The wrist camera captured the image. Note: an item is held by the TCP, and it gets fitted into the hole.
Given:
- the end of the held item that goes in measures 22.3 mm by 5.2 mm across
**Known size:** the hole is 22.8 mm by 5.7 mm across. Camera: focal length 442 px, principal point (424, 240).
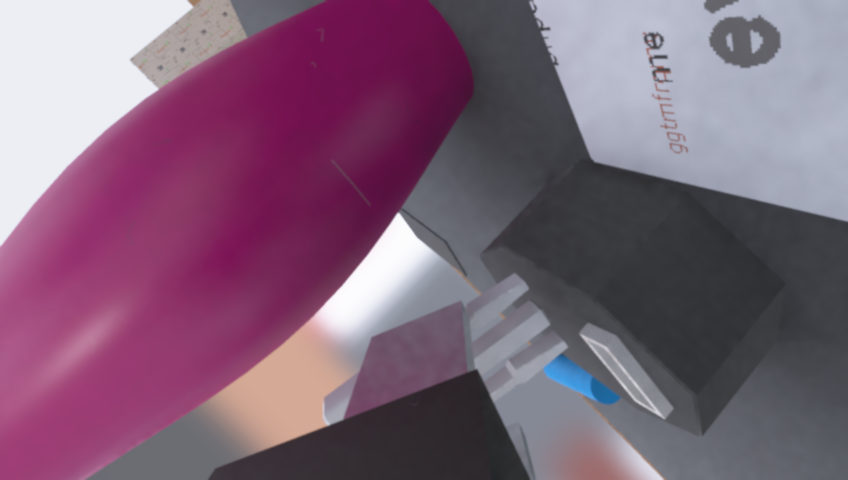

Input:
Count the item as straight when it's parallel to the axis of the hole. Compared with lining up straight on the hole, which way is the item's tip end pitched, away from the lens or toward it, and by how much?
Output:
Toward the lens, 4°

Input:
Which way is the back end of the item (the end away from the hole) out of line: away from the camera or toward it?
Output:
Away from the camera

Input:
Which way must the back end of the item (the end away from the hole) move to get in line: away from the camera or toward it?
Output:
Toward it

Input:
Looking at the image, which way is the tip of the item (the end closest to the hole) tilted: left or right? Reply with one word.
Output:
right

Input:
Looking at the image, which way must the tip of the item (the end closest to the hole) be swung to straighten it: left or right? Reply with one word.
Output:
left

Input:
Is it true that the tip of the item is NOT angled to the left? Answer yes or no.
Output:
yes

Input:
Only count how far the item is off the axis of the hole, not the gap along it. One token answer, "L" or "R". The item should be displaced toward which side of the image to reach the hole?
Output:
R

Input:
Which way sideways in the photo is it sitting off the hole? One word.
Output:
left

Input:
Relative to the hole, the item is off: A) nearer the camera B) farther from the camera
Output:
A

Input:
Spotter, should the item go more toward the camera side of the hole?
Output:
No
